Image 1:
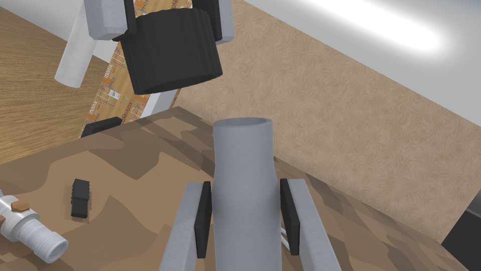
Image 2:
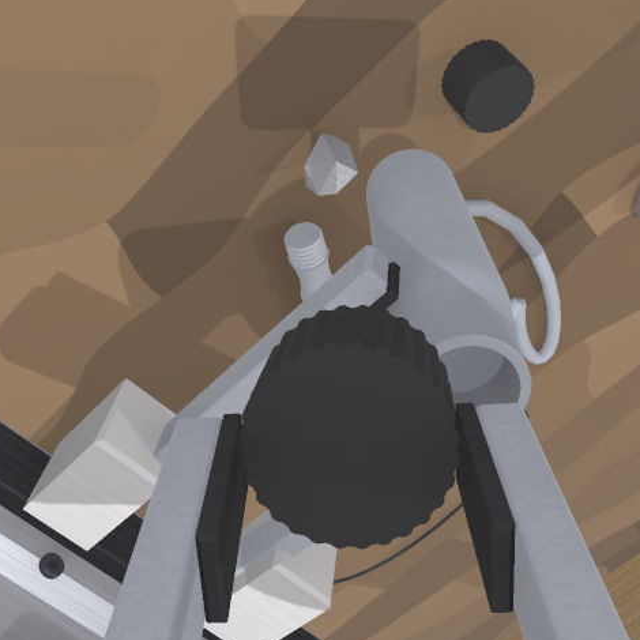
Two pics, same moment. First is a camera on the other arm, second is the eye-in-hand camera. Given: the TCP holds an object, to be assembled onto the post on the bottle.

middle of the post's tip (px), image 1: (242, 121)
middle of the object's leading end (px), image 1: (179, 84)
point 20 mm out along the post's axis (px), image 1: (239, 51)
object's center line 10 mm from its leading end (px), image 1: (170, 47)
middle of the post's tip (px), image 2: (468, 391)
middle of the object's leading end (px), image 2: (355, 396)
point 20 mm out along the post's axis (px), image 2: (494, 479)
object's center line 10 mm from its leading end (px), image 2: (350, 427)
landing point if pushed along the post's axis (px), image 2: (352, 351)
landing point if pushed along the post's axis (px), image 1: (183, 127)
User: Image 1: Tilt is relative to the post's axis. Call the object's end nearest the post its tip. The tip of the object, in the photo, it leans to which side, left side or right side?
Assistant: right
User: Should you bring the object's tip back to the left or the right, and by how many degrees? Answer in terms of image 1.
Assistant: The left, 11°
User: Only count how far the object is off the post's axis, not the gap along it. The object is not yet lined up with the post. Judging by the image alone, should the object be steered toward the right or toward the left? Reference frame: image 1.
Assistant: Toward the right
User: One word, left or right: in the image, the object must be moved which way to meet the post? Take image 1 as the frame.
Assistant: right
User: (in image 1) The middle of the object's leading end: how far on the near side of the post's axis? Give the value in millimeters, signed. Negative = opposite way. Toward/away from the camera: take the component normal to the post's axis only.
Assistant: 4.9
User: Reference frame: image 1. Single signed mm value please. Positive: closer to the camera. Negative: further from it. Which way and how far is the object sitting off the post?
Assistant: 4.9
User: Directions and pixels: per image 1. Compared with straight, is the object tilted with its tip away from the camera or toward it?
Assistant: It's tilted with its tip toward the camera.
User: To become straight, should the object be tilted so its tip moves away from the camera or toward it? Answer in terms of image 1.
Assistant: It should be tilted so its tip moves away from the camera.
